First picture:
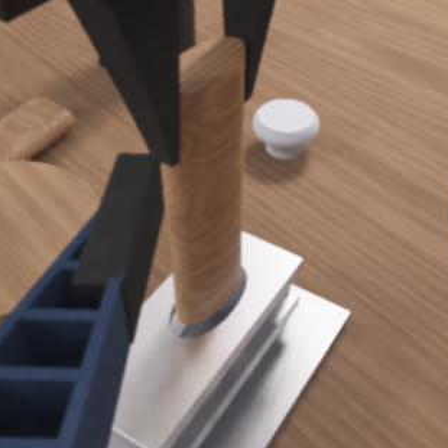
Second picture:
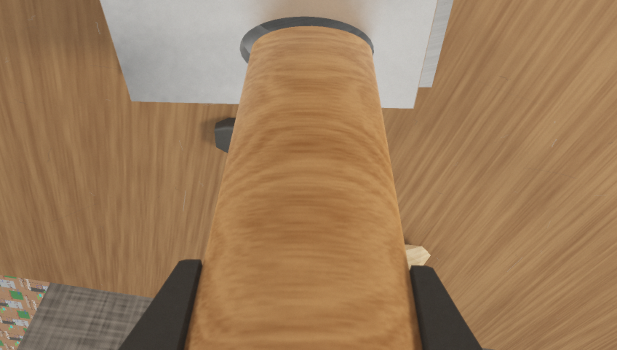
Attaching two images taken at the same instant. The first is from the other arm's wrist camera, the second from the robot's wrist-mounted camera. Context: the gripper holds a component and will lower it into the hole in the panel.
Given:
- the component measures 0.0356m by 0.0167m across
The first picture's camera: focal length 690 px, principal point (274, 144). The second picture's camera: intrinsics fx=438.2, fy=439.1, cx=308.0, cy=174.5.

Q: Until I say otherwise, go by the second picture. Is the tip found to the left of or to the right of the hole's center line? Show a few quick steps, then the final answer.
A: Tip at (311, 53), hole at (306, 51)
Gap along the axis ≈ 2.7 mm
Pushed straight in, it lands at (311, 48)
Its miss has a component of 4.8 px to the right
Scale that way ≈ 3.33 px/mm
Offset = 4.8 / 3.33 = 1.4 mm
So: Right

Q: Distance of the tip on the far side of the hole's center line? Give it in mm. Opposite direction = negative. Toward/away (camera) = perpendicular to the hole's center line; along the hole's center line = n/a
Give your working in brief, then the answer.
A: The second picture: tip at (311, 53), hole at (306, 51)
The first picture: tip at (209, 289), hole at (209, 298)
Let g be the gap along the axis, d the offset away from the second picture's camera, and s the offset to the right in the second picture
s ≈ 1.4 mm
In the second picture it looks 0.5 mm out along the axis: 0.48 g + 0.88 d - 0.01 s = 0.5
In the first picture it looks 3.0 mm out along the axis: 0.63 g - 0.46 d + 0.62 s = 3.0
Solving: g = 2.7 mm, d = -0.9 mm
So: -0.9

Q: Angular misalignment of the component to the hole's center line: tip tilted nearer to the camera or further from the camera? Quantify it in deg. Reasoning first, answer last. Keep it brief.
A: If it were straight, the component would be seen about 29° from end-on
It's seen about 29° from end-on
Its back end leans 29 - 29 = 0°
So: 0 deg
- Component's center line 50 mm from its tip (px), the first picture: (206, 189)
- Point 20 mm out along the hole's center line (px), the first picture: (208, 261)
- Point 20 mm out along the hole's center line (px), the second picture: (305, 88)
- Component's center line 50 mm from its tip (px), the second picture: (308, 170)
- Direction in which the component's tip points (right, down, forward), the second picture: [0.02, -0.70, 0.71]
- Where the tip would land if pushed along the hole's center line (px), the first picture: (209, 294)

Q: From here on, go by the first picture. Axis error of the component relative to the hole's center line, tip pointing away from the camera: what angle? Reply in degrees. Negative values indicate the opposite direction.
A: 0
